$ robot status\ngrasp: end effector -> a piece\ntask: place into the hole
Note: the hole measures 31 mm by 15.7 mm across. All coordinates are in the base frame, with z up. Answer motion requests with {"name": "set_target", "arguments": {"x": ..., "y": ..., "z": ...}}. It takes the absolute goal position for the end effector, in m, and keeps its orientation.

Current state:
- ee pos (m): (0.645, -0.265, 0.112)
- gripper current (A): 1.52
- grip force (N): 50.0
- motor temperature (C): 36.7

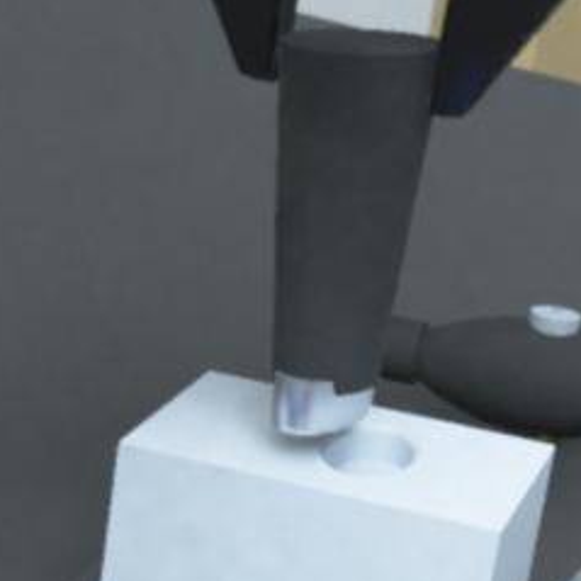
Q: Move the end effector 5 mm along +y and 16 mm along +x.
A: {"name": "set_target", "arguments": {"x": 0.661, "y": -0.260, "z": 0.112}}
